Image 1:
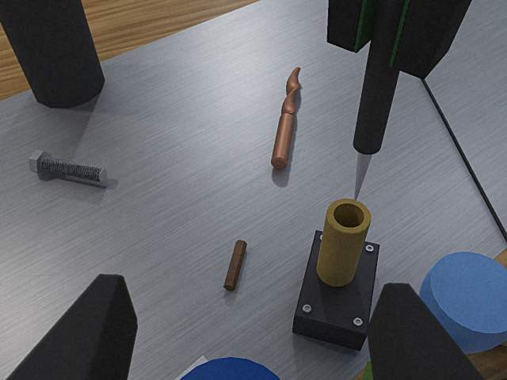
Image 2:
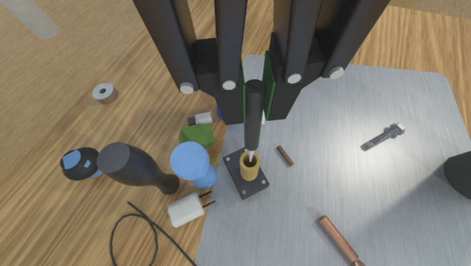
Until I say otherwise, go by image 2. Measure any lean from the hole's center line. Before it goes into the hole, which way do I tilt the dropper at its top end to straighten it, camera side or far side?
Camera side
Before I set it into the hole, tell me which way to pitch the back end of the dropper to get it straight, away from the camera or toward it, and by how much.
Toward the camera by 3°
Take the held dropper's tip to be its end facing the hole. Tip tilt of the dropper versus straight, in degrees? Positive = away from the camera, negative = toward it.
-3°
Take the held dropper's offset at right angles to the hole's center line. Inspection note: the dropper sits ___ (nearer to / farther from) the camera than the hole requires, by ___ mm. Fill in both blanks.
Nearer to, 3.3 mm
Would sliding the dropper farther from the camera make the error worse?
No
